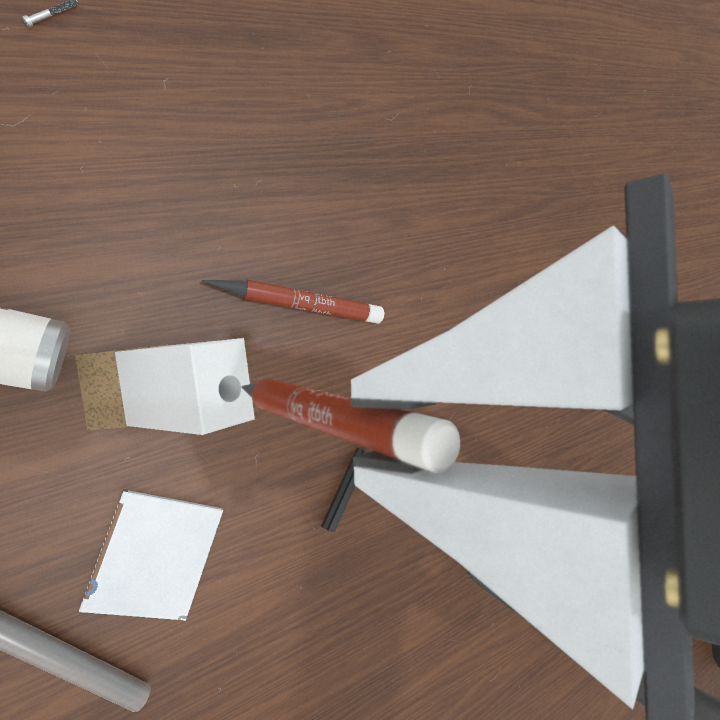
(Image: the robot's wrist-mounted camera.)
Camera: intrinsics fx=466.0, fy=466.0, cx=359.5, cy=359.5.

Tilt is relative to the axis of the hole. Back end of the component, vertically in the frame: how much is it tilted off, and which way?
6.3°, down
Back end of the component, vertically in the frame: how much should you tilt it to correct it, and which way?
6.3°, up
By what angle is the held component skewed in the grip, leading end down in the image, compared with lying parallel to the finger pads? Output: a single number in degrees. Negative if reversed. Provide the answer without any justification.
-5.3
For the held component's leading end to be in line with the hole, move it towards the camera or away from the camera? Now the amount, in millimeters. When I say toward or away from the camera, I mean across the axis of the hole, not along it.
4.6 mm away
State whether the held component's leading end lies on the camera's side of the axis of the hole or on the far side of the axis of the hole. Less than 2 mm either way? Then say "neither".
Camera's side
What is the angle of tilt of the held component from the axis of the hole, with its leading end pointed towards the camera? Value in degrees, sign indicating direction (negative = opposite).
-15.6
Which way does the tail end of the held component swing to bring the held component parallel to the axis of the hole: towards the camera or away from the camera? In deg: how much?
15.6 degrees away
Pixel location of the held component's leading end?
(242, 386)
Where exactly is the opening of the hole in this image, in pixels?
(230, 388)
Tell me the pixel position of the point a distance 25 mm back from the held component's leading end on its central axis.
(269, 394)
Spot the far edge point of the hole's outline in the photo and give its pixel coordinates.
(241, 388)
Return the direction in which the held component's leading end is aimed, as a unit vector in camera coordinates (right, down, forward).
[-0.58, -0.06, 0.81]
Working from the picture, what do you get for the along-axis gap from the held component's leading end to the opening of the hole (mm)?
14.8
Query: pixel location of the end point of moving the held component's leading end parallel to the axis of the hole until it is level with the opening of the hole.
(220, 386)
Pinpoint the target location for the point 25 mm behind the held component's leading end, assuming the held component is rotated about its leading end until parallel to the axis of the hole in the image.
(285, 387)
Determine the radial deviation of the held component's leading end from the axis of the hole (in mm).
4.7
